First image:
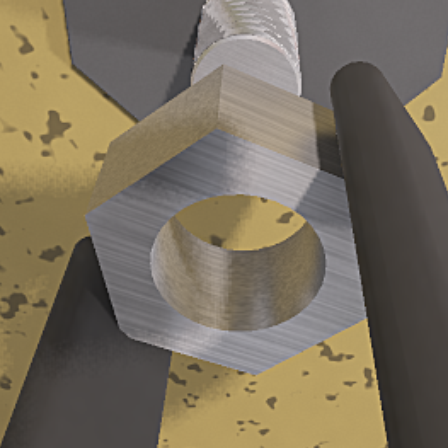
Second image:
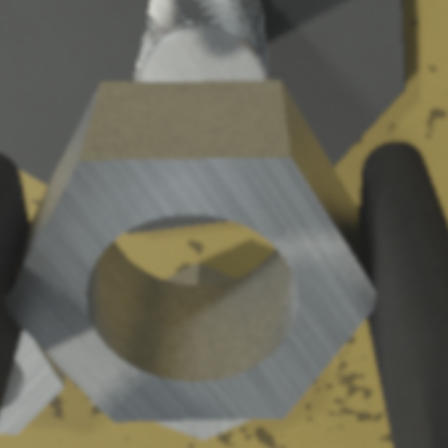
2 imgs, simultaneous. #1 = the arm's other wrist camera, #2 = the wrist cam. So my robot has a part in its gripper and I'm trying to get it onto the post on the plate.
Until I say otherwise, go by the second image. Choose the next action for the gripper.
It's lined up and straight, so guide it straight on.
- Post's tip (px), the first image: [245, 89]
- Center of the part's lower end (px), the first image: [242, 190]
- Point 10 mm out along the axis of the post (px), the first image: [245, 111]
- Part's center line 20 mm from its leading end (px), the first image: [239, 266]
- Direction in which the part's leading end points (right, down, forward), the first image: [-0.05, -0.60, 0.80]
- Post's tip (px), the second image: [202, 93]
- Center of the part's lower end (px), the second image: [197, 212]
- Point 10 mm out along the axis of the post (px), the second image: [201, 118]
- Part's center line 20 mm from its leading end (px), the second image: [193, 301]
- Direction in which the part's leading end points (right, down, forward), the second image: [-0.04, -0.58, 0.82]
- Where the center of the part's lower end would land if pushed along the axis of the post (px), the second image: [202, 93]
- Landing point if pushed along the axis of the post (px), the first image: [245, 89]
